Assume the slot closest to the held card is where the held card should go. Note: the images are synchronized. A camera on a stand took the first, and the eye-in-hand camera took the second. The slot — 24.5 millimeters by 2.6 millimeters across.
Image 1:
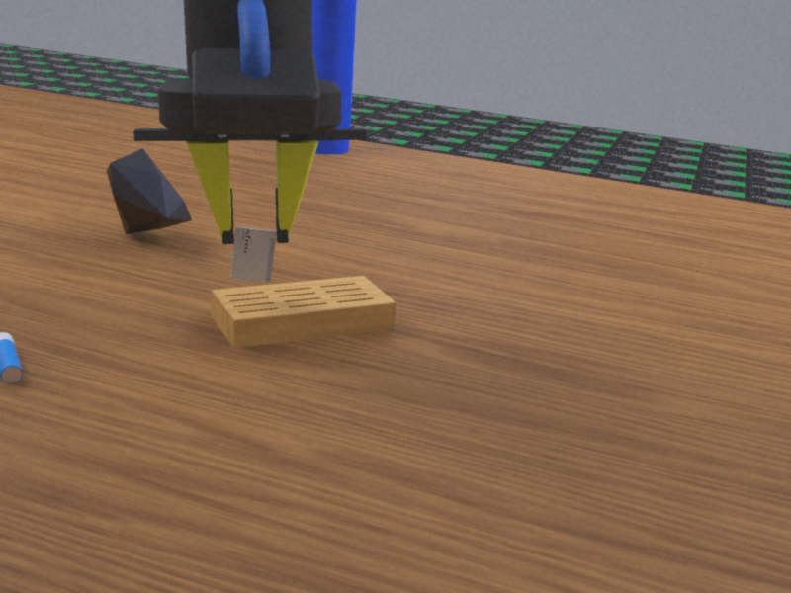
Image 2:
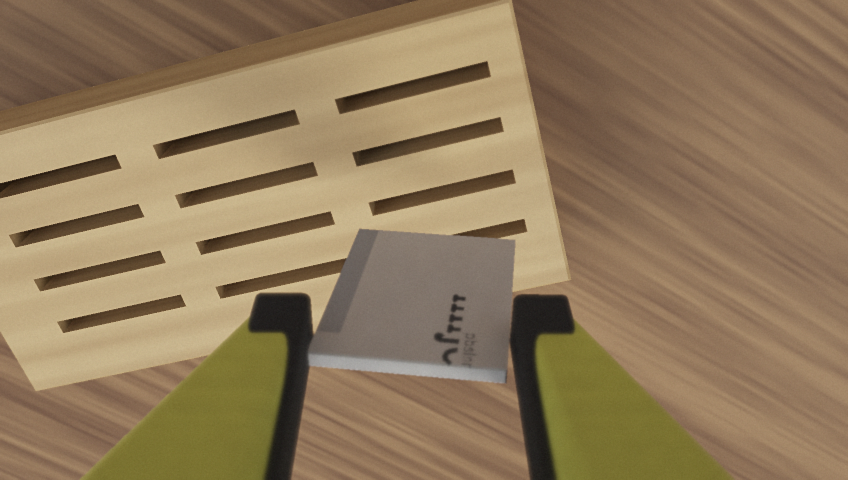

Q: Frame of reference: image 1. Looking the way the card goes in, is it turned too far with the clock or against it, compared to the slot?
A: With it

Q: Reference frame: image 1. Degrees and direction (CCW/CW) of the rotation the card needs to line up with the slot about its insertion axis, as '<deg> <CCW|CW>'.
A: 15.7 CCW

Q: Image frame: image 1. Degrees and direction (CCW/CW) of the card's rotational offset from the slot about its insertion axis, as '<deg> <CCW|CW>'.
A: 15.7 CW

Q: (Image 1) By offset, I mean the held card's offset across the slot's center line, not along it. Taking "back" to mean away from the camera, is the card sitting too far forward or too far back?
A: too far back

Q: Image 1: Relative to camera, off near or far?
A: Far

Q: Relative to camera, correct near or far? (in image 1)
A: Near

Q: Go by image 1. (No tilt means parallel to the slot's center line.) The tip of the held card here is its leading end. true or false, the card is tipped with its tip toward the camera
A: true

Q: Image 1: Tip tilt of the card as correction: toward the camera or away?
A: As correction, the tip should be tilted 1.6° away from the camera.

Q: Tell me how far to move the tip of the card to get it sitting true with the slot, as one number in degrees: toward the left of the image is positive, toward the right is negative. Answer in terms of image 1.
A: -5.3°

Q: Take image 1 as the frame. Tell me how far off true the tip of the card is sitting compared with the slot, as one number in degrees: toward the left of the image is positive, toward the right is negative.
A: 5.3°
